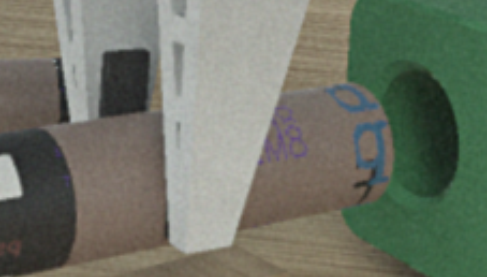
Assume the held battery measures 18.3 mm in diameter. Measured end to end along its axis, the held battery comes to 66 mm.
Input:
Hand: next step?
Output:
It's lined up and straight, so push it straight in.
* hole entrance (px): (410, 135)
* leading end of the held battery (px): (357, 143)
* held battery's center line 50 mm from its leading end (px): (46, 198)
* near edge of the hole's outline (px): (450, 128)
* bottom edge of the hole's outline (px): (421, 199)
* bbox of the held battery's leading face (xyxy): [322, 83, 395, 203]
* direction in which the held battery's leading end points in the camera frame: [0.78, -0.07, 0.62]
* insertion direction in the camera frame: [0.78, -0.06, 0.62]
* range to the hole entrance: 22.4 cm

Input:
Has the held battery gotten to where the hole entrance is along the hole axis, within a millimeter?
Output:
no
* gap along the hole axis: 10 mm
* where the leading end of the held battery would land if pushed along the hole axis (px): (409, 134)
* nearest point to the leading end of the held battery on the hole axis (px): (358, 143)
